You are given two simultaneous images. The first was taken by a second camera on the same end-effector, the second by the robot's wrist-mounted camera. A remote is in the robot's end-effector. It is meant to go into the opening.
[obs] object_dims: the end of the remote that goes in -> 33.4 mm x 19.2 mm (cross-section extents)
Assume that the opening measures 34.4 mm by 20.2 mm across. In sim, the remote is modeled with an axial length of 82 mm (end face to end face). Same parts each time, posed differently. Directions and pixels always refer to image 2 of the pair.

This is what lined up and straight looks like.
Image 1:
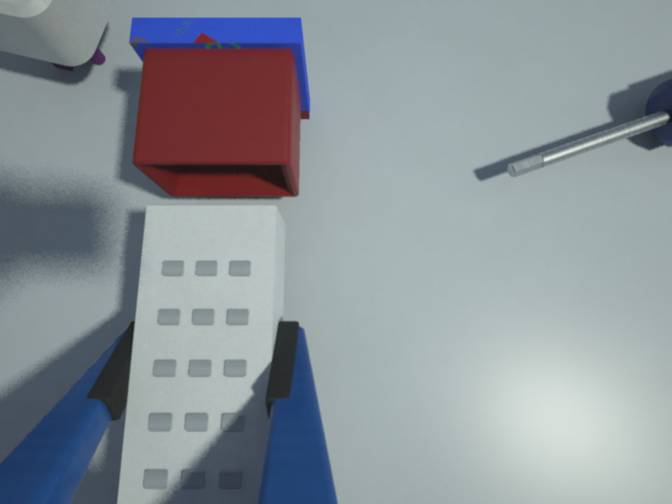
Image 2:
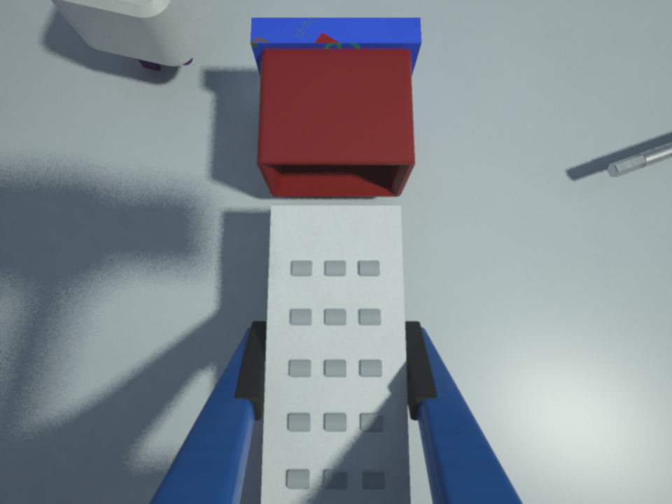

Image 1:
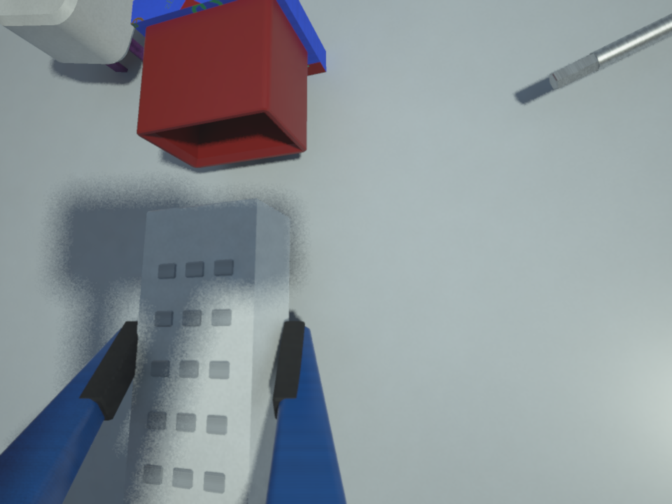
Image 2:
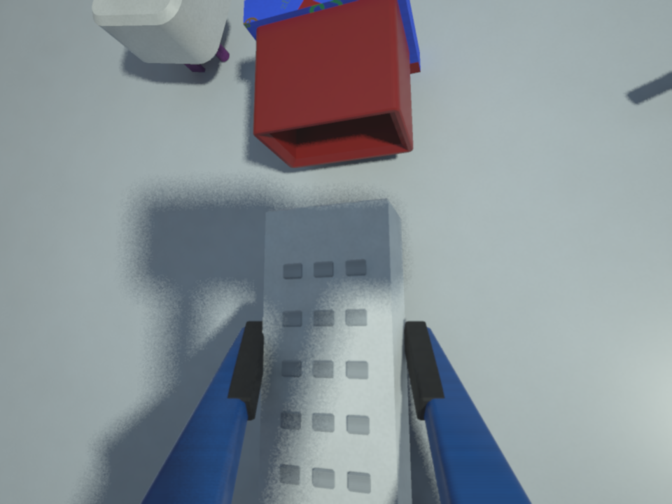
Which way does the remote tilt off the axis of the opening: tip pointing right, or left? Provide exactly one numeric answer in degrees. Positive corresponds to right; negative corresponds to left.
0

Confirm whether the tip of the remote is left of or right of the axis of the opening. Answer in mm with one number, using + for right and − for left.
-0.4

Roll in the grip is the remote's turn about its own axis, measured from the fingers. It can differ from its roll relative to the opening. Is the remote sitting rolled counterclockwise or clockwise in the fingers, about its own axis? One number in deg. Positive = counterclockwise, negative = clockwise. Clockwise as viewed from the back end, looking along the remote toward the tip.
18

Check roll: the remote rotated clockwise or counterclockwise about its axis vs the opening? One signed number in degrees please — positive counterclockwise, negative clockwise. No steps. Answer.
0
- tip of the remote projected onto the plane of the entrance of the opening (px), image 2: (335, 143)
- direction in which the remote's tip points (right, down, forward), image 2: [-0.01, -0.98, 0.18]

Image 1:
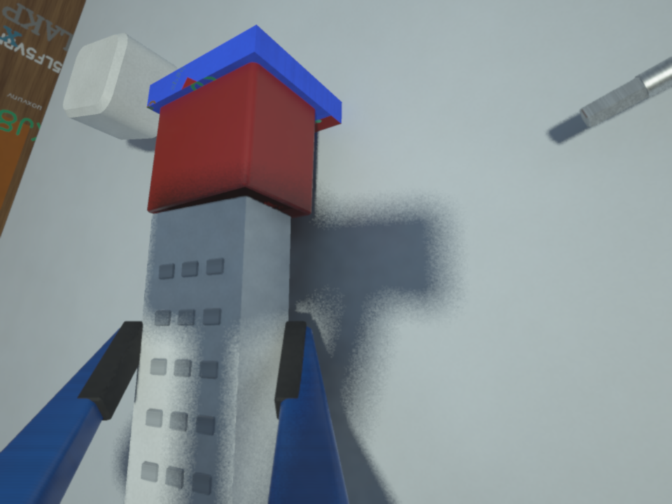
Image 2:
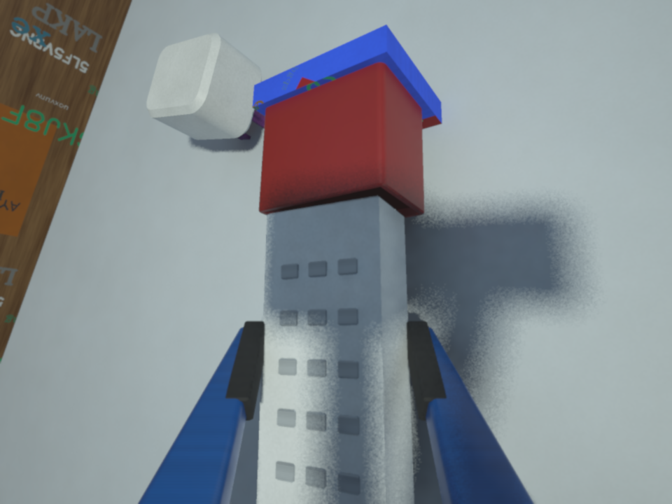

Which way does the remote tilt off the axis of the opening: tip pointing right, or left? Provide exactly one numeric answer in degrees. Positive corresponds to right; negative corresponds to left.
-1

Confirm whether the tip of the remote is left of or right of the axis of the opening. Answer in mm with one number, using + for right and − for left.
-1.4

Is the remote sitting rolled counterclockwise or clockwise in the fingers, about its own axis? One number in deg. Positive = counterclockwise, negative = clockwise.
27

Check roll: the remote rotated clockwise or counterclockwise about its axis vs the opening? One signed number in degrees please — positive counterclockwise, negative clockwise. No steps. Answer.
-6
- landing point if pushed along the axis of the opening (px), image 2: (336, 211)
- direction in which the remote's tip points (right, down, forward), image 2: [0.00, -0.98, 0.20]

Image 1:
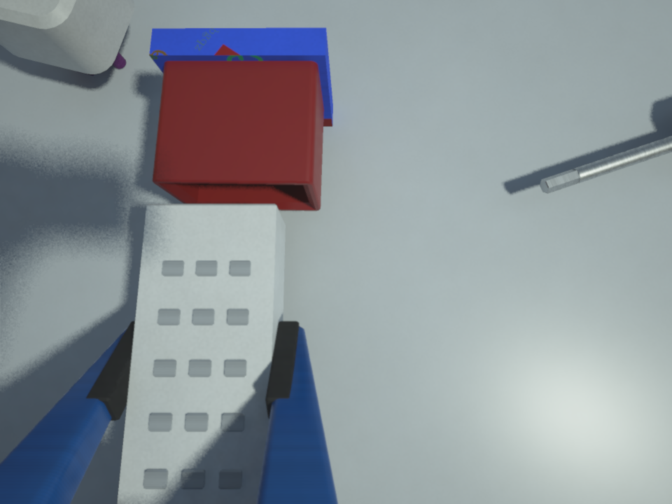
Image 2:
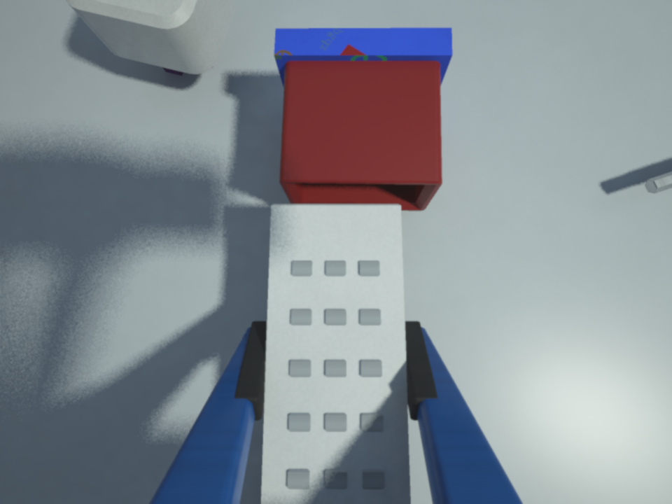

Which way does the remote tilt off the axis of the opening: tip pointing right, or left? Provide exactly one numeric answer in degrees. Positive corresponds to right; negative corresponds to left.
-2

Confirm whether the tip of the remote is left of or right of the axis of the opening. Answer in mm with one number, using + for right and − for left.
-6.4

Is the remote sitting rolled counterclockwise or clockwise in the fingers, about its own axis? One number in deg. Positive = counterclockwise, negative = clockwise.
0

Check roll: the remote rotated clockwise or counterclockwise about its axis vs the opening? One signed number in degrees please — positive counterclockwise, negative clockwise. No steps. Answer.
-2
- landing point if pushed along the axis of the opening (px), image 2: (336, 198)
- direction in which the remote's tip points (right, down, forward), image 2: [0.00, -0.98, 0.20]

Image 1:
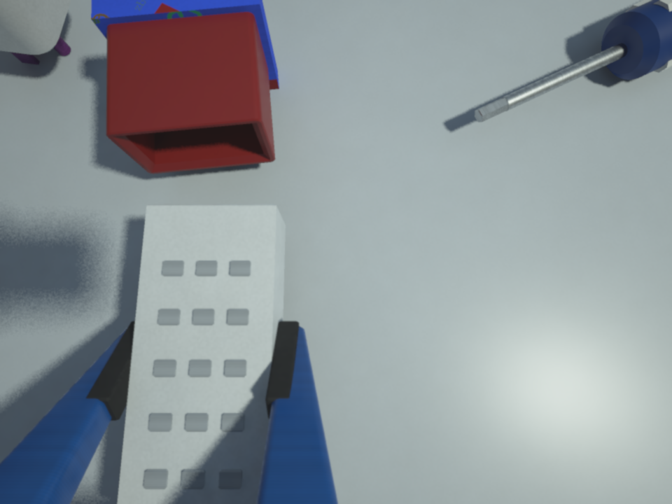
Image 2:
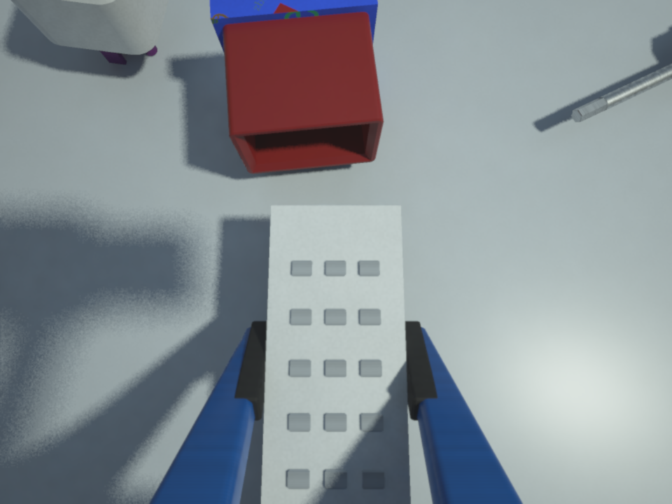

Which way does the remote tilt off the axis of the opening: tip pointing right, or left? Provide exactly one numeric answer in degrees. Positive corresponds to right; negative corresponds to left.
6

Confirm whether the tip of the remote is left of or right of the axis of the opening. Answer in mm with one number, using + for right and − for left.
5.6

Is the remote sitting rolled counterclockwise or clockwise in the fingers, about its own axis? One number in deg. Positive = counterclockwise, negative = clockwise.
0

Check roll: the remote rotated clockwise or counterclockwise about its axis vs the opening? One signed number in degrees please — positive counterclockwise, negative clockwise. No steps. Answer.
0
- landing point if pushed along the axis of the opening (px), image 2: (328, 147)
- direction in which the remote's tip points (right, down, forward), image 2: [0.00, -0.98, 0.20]

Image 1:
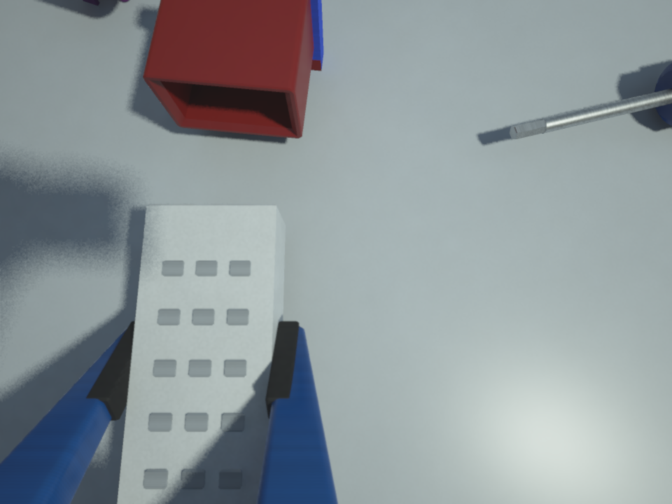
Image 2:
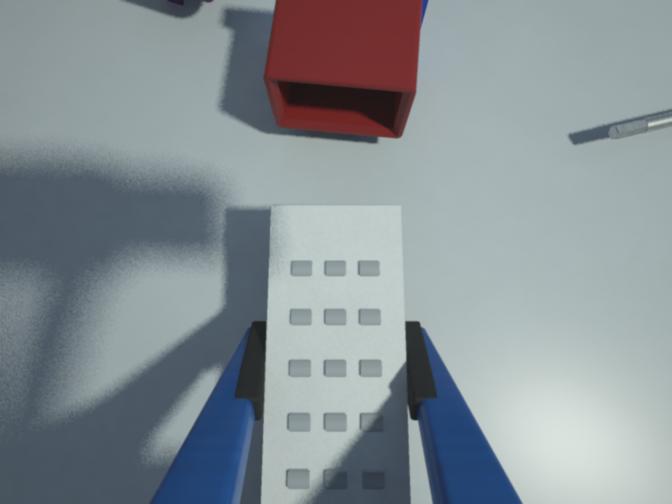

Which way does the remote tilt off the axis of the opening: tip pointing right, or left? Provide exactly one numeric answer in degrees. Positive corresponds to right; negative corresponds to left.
-6

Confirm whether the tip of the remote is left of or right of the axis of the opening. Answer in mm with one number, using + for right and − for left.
2.4

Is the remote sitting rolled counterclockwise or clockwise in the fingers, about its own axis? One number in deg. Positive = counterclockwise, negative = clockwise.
0

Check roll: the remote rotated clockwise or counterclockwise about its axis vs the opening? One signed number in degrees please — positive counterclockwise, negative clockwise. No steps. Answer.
0
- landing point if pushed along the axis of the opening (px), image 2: (346, 114)
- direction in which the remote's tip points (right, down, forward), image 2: [0.00, -0.98, 0.20]
